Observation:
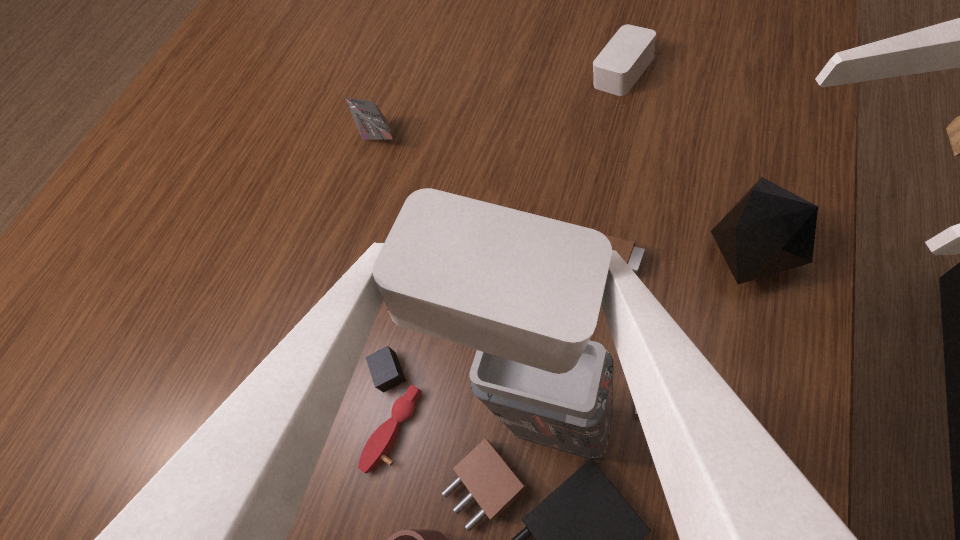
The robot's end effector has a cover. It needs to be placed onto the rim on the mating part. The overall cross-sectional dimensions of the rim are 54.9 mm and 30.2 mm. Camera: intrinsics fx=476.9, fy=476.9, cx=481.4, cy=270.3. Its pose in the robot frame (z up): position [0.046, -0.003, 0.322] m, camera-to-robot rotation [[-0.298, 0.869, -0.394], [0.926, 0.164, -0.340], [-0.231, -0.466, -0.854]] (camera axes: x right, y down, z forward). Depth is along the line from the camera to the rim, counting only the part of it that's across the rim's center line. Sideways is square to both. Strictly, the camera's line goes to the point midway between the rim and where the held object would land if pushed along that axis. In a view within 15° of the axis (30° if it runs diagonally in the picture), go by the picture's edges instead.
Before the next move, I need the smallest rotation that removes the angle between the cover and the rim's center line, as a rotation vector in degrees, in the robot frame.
[12, 5, 0]

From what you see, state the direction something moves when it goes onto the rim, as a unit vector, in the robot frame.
[0.00, 0.00, -1.00]

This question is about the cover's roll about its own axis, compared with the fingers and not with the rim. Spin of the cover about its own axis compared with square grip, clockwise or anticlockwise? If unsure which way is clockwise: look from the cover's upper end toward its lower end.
Clockwise

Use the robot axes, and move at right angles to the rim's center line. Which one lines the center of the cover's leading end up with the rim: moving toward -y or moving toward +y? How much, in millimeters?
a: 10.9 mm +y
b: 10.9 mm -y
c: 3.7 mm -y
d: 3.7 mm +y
d
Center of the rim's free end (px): (535, 363)
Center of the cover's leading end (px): (492, 300)
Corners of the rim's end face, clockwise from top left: (486, 318), (607, 344), (592, 414), (466, 381)
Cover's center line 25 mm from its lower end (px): (493, 258)
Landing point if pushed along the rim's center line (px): (526, 366)
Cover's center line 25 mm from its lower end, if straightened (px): (472, 260)
